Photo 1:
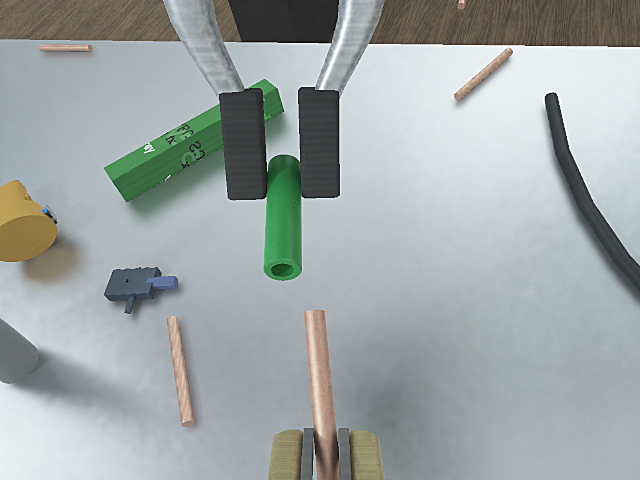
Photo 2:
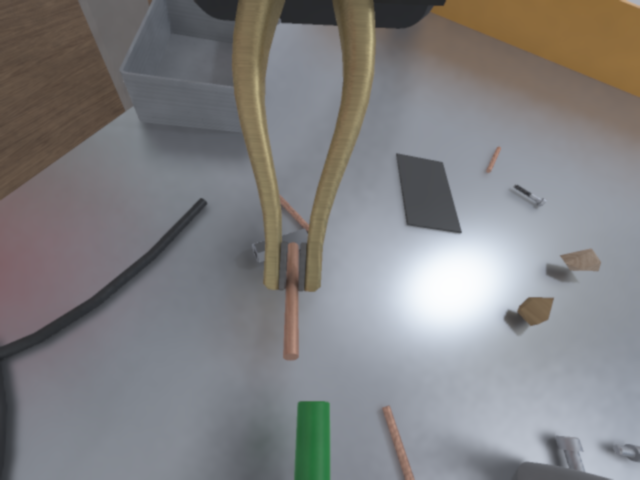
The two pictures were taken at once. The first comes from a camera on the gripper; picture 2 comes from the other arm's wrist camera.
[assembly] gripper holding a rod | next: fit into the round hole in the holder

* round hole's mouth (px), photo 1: (282, 270)
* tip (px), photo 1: (314, 312)
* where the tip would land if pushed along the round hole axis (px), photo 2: (288, 401)
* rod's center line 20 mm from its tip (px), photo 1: (322, 399)
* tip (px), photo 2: (290, 357)
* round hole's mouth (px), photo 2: (313, 401)
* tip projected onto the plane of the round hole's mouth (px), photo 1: (313, 269)
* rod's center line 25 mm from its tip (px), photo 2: (292, 294)
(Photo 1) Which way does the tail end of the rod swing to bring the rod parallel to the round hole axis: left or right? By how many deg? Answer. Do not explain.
4° left
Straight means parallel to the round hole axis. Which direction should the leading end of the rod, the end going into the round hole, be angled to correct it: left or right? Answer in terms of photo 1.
right
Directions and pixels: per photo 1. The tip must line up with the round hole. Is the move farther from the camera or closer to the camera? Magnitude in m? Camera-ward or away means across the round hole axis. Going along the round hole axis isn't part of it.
0.0005 m farther
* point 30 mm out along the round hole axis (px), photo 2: (315, 305)
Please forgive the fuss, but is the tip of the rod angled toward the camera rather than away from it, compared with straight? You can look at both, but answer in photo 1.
Yes
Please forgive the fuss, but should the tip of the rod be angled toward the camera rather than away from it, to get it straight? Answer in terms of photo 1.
No
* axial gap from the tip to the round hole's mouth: 0.0124 m
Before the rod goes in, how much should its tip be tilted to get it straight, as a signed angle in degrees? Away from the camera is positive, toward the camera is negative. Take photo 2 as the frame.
+16°
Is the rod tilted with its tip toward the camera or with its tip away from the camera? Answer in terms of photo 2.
It's tilted 16° with its tip toward the camera.
